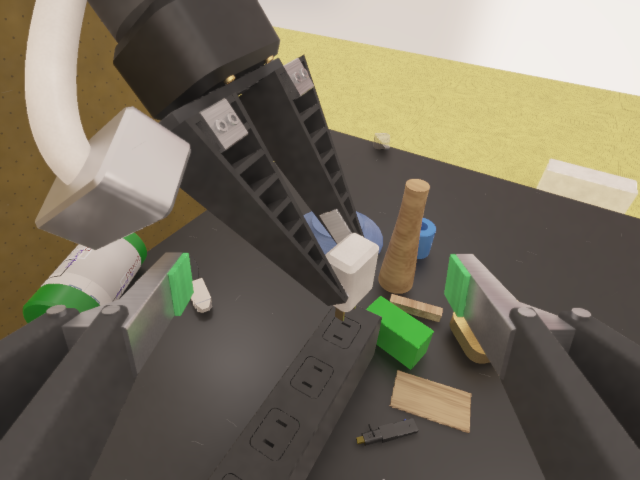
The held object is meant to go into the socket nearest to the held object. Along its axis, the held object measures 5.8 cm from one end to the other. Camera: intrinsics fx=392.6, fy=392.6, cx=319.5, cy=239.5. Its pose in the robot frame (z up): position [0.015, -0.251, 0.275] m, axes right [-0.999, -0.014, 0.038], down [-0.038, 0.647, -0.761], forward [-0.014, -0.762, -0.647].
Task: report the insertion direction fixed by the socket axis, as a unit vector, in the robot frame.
[0.00, 0.00, -1.00]
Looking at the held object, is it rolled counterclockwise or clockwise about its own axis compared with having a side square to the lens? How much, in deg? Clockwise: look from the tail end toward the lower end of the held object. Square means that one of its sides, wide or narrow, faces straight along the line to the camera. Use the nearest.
Clockwise, 31.5 degrees
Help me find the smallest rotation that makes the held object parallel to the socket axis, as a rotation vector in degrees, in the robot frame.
[2, -1, 0]
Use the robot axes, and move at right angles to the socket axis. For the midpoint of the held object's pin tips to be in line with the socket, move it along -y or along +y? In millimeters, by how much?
-y, 3.9 mm
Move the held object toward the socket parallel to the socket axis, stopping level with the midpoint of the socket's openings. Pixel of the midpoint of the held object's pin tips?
(342, 335)
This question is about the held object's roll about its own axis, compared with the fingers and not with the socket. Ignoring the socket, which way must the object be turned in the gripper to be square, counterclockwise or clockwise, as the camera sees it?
It must be turned counterclockwise in the gripper.
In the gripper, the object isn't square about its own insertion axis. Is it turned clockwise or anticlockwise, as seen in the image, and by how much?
clockwise, 15.4°
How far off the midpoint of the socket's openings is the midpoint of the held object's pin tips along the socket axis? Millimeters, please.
24.9 mm
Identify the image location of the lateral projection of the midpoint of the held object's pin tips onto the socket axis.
(344, 308)
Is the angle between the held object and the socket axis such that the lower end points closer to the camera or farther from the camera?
Farther
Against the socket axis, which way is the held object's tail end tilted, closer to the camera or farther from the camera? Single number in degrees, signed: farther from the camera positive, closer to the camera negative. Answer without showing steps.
-2.1
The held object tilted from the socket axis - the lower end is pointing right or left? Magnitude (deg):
Right, 0.4 degrees
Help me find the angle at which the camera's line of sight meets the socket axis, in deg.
36.9 degrees
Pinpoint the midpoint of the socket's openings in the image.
(342, 331)
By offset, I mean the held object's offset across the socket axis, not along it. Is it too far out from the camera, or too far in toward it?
Too far in toward the camera, 3.9 mm.
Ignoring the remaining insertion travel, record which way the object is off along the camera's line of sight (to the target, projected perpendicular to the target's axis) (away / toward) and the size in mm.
Toward, 3.9 mm
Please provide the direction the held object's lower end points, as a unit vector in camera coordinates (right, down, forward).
[-0.03, 0.74, 0.67]
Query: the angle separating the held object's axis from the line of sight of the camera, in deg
37.5 degrees
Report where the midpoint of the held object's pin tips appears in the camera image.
(345, 312)
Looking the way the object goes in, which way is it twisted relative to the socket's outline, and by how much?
Clockwise, 9.4°
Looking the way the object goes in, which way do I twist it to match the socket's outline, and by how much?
Counterclockwise, 9.4°
